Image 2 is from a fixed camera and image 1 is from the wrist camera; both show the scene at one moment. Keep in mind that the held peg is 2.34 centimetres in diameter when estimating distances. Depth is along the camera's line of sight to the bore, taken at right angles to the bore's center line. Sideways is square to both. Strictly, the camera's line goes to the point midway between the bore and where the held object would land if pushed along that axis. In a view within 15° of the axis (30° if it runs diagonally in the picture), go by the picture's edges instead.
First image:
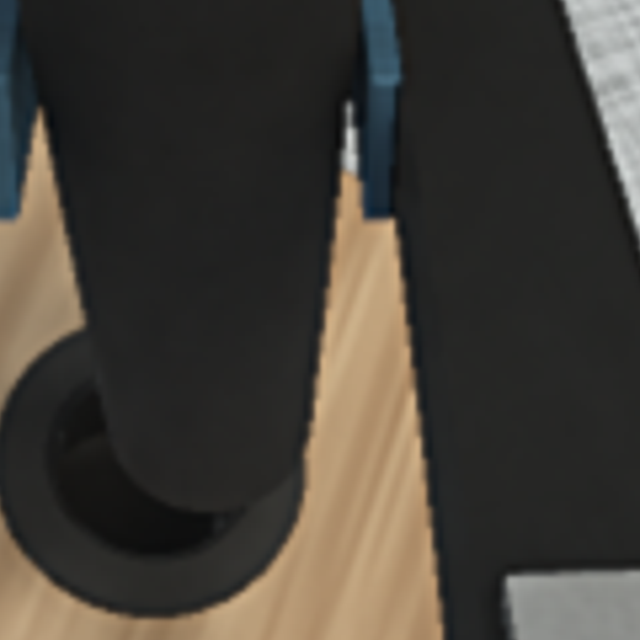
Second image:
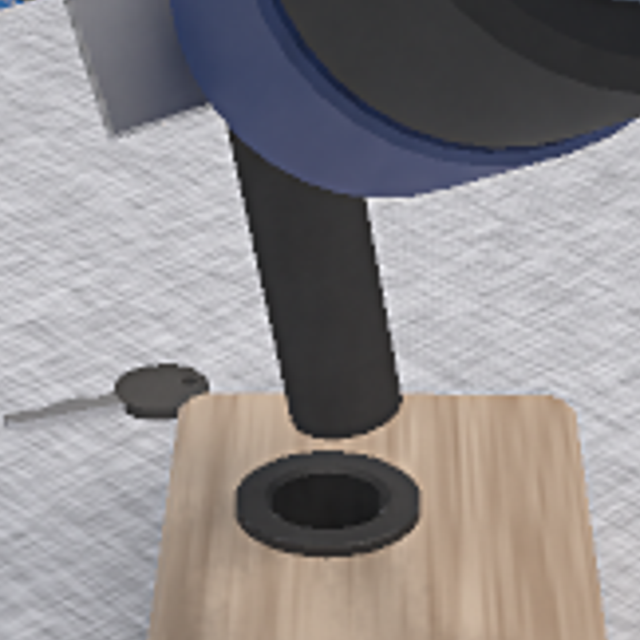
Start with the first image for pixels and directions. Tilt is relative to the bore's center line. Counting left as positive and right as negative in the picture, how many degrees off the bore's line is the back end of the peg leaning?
10°

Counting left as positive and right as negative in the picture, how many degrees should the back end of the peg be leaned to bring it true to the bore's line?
-10°

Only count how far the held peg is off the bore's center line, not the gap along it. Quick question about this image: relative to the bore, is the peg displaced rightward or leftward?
It's displaced rightward.

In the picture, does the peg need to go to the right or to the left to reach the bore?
It needs to go to the left.

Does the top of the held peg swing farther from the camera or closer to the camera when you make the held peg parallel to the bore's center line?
farther

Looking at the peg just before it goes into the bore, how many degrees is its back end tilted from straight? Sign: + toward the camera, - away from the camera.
+5°
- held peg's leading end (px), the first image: (210,413)
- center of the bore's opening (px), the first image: (152,459)
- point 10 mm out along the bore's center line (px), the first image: (163,434)
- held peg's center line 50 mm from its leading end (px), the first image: (201,223)
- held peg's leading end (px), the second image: (346,407)
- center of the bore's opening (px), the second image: (327,496)
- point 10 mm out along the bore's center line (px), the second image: (327,454)
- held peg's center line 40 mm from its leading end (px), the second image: (311,236)
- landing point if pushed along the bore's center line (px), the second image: (345,495)
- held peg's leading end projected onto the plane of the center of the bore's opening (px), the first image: (181,469)
